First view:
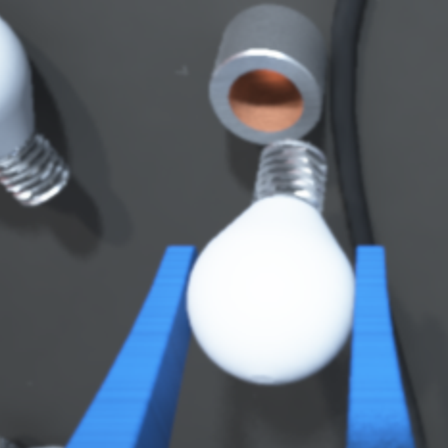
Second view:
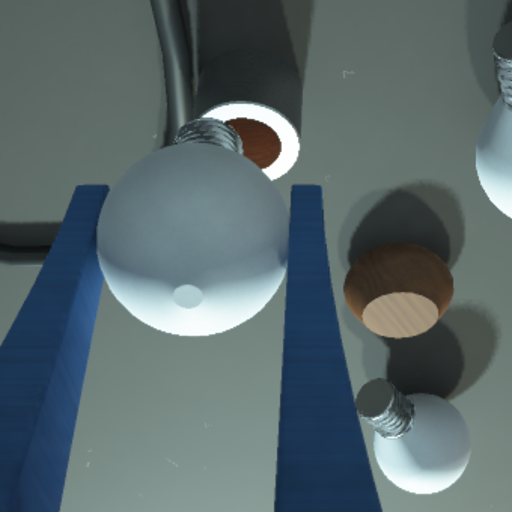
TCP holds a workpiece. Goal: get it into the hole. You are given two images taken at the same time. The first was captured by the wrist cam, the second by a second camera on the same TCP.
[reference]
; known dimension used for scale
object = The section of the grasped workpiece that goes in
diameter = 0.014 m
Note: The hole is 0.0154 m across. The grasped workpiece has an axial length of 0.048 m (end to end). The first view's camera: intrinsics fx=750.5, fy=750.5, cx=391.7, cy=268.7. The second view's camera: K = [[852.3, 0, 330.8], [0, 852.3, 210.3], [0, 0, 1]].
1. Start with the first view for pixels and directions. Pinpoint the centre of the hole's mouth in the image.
[265, 101]
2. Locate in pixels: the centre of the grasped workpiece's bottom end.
[294, 158]
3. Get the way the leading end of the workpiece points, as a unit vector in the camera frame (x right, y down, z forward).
[0.06, -0.89, 0.46]
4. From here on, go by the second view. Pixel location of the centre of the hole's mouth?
[244, 145]
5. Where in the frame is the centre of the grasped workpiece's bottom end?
[208, 147]
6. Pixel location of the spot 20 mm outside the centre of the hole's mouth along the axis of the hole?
[237, 215]
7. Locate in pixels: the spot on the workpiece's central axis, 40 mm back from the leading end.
[192, 266]
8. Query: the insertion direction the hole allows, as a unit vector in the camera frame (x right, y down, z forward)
[0.00, -0.73, 0.69]
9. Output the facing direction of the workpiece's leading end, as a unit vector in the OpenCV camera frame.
[-0.06, -0.52, 0.85]
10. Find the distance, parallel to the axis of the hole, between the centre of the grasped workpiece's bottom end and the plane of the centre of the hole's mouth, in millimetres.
9.0 mm
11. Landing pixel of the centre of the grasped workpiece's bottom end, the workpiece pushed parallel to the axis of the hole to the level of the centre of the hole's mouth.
[212, 117]
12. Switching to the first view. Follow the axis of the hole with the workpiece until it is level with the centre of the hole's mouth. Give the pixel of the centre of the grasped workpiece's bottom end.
[298, 131]
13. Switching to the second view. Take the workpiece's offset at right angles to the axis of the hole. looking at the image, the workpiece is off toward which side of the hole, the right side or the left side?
the left side
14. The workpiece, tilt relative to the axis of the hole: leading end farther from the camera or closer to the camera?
farther
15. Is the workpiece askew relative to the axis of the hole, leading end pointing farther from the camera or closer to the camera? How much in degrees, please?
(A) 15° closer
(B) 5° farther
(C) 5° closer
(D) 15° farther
D
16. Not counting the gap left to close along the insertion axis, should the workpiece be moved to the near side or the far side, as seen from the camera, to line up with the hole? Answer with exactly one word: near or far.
far
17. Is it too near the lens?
Yes
